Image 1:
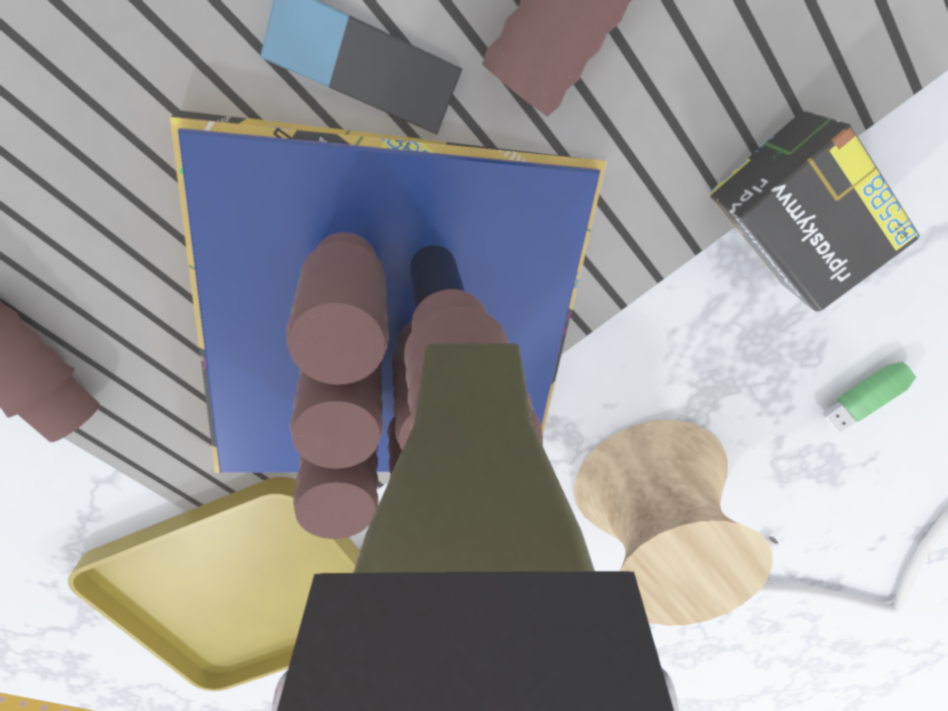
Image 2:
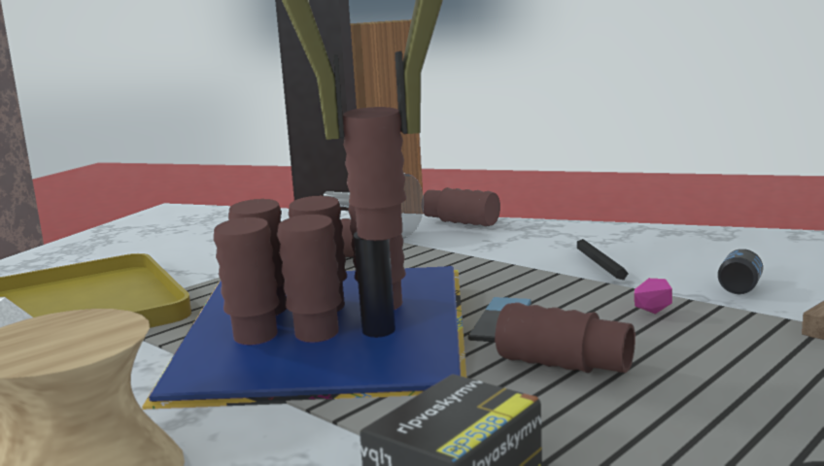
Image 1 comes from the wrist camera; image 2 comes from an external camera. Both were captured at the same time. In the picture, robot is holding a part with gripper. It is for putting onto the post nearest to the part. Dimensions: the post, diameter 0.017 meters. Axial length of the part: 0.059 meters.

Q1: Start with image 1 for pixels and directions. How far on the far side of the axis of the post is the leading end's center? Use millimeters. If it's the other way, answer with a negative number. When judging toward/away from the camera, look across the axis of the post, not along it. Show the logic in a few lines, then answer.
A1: Image 1: leading end at [450, 323], post at [448, 336]
Image 2: leading end at [380, 232], post at [371, 233]
Let g be the gap along the axis, d the offset away from image 1's camera, and s the offset to the right in image 1
s ≈ 1.2 mm
In image 1 it looks -3.5 mm out along the axis: 0.5 g + 0.86 d - 0.01 s = -3.5
In image 2 it looks 0.3 mm out along the axis: 0.94 g - 0.07 d - 0.33 s = 0.3
Solving: g = 0.4 mm, d = -4.3 mm
So: -4.3

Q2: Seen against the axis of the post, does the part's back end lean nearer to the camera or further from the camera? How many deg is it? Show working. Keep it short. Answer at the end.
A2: Leading end at [450, 323]
10 mm back along its center line: [454, 341]
If it were straight, that would be at [454, 341]
The difference has a component of 0.0 px further from the camera
At about 3.13 px/mm, that's 0.0 / 3.13 = 0.0 mm
Its back end leans asin(0.0 / 10) = 0° that way
So: 0 degrees
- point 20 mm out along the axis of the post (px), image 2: [367, 194]
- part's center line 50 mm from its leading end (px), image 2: [372, 131]
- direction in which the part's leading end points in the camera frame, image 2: [0.06, 0.94, 0.33]
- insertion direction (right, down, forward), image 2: [0.06, 0.94, 0.33]
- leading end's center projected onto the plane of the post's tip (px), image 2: [380, 233]
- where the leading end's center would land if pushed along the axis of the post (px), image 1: [449, 323]
